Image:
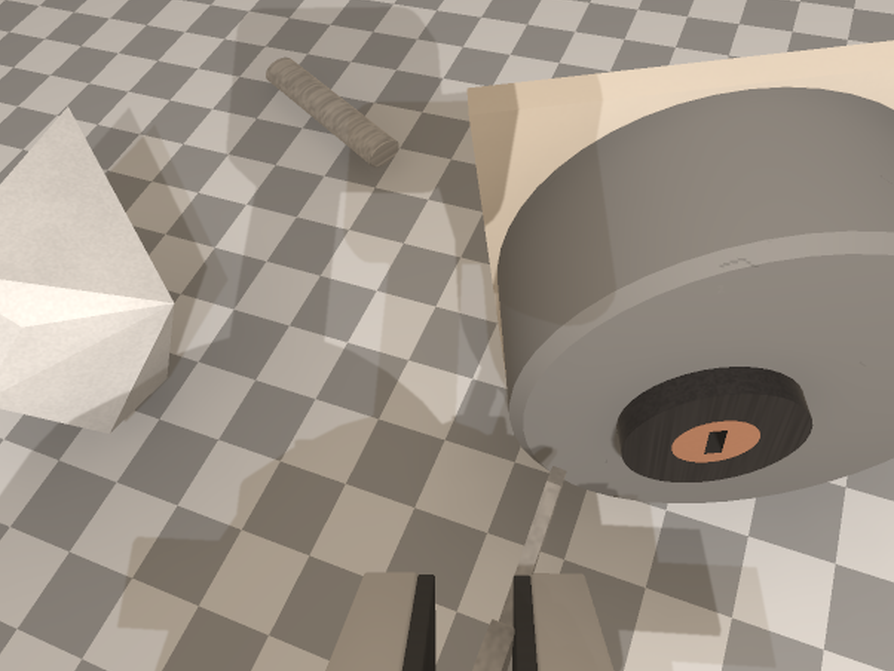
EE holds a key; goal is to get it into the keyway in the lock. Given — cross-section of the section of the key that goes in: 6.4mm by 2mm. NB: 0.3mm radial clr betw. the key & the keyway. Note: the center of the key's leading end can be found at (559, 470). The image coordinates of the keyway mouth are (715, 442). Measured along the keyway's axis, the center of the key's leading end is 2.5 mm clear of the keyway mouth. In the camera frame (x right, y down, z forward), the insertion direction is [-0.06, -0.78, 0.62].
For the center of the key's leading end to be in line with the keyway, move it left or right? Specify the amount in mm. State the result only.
right, 22 mm
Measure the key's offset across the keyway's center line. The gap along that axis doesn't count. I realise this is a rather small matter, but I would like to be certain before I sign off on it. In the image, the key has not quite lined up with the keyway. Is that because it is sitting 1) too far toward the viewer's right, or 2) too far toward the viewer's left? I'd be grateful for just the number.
2
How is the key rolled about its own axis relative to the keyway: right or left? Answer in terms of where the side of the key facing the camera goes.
right
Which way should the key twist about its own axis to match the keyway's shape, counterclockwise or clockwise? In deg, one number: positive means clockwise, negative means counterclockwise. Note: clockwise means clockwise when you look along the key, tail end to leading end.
-6
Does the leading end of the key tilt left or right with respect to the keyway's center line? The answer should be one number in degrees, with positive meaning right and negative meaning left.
25
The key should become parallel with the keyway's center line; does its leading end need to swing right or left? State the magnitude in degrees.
left, 25°
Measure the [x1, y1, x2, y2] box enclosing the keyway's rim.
[703, 429, 728, 454]
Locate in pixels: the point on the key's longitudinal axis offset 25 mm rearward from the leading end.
(497, 654)
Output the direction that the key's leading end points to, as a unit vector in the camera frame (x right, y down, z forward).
[0.35, -0.80, 0.48]
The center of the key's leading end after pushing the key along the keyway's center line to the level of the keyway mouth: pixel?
(557, 453)
